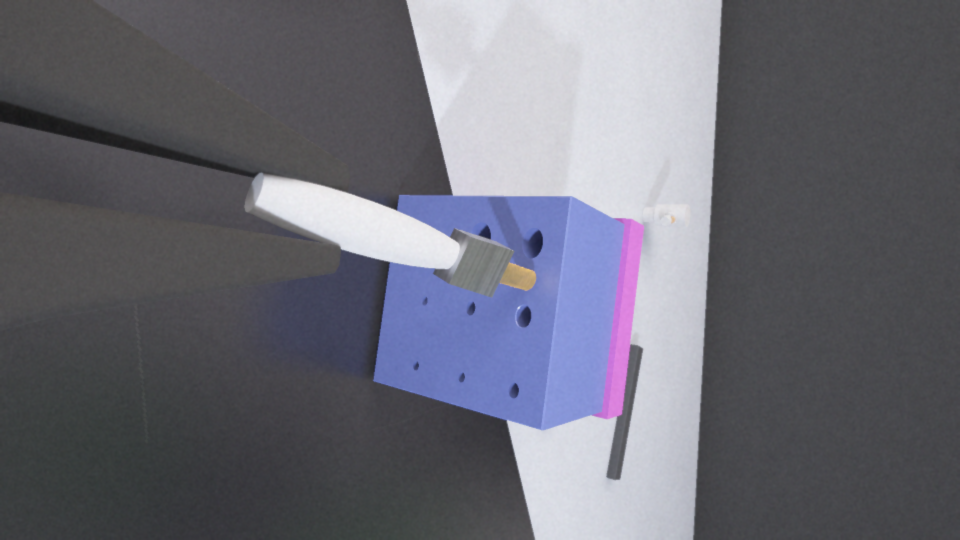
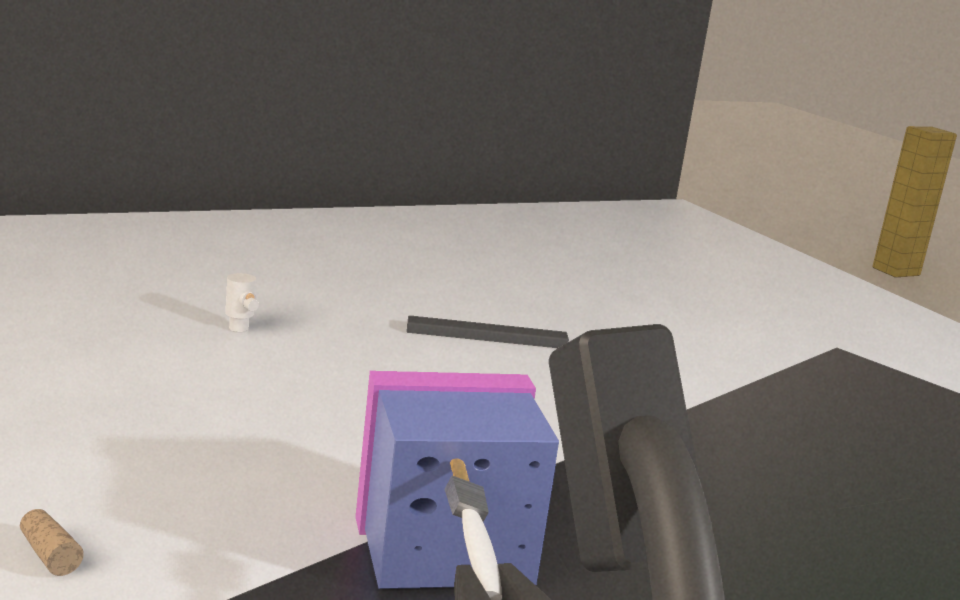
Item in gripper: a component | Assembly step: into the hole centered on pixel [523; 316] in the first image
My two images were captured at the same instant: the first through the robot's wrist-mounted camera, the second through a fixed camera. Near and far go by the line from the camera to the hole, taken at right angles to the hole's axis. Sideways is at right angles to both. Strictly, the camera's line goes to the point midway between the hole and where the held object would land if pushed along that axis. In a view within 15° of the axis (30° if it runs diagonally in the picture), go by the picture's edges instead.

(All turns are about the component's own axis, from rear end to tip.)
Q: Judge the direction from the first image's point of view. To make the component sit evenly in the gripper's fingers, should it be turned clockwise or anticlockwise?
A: Anticlockwise
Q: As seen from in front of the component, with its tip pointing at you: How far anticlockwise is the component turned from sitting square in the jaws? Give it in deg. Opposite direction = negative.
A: 20
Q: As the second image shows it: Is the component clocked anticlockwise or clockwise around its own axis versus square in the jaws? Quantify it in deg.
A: Clockwise, 20°
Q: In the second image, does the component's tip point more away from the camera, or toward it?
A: Away
